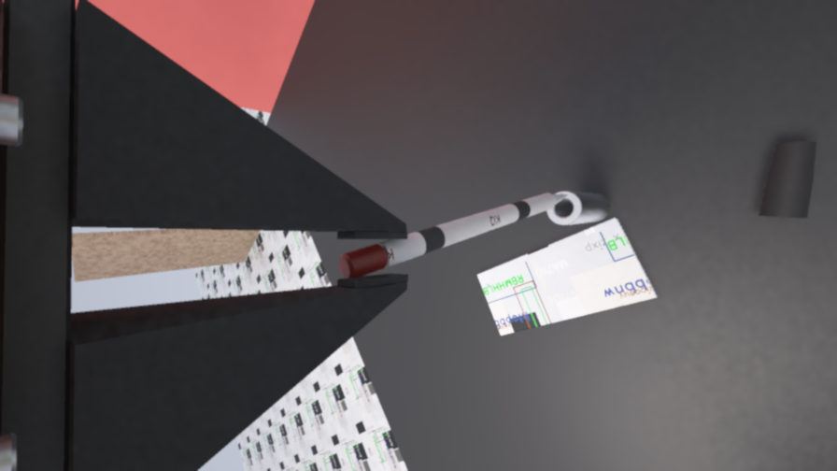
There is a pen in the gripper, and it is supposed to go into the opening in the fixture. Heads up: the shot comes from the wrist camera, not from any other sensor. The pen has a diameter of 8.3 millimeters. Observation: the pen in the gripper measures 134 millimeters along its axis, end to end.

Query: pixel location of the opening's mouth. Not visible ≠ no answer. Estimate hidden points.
(563,208)
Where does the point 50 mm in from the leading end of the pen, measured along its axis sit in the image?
(512,212)
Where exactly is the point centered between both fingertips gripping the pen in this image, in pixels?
(399,256)
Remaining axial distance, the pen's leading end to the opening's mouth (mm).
9.8 mm
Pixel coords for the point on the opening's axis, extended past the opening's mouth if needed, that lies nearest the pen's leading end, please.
(556,208)
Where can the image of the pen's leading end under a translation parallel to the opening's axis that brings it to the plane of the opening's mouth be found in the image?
(573,195)
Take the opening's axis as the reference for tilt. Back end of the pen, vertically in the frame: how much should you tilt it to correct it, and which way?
10°, up
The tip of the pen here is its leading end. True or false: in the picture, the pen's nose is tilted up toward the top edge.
True
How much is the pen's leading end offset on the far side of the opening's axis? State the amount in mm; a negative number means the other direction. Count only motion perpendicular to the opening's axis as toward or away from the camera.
-5.0
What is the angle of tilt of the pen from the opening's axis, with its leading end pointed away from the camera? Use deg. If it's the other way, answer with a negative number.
-7
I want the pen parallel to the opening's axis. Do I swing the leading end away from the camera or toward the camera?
away
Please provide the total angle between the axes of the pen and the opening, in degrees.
13°
